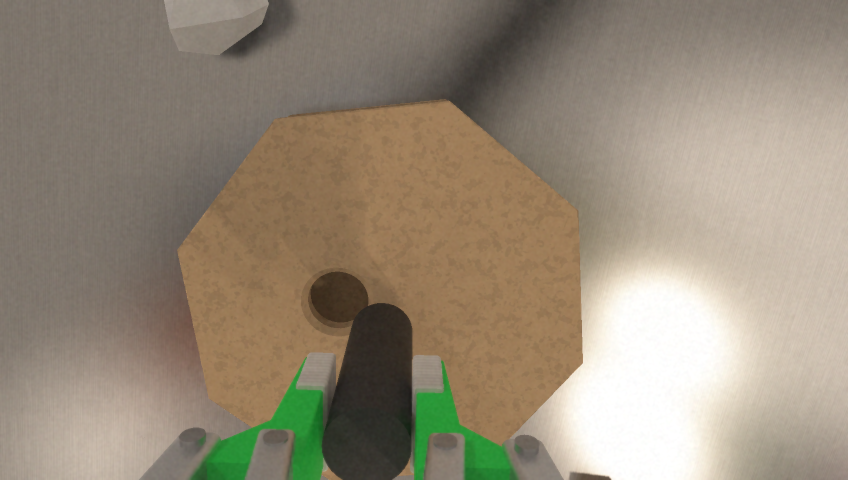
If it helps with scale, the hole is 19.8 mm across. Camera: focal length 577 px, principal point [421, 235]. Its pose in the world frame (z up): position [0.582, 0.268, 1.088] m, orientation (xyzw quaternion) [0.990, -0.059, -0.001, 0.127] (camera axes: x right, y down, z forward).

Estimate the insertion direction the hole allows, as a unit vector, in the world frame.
[0.00, 0.00, -1.00]

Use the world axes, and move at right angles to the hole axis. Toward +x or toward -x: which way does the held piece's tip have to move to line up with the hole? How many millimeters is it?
13.9 mm -x

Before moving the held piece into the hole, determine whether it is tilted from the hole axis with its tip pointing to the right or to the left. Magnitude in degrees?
0.0°

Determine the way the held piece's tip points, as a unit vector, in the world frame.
[0.00, 0.00, -1.00]

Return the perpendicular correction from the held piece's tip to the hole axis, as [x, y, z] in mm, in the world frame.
[-13.9, 8.1, 0.0]

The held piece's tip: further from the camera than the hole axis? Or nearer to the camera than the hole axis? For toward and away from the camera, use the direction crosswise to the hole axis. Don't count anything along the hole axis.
further

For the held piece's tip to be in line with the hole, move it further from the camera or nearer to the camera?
nearer

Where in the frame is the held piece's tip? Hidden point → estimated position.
[381, 331]

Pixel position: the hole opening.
[337, 302]

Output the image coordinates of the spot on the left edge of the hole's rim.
[307, 295]

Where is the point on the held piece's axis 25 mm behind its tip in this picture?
[376, 369]

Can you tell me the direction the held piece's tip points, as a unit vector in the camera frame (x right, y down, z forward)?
[-0.01, -0.25, 0.97]

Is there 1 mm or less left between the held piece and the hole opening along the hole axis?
no

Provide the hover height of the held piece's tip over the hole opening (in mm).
8.6

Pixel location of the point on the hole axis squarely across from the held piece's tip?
[333, 312]

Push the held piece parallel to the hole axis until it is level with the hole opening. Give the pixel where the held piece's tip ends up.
[383, 320]
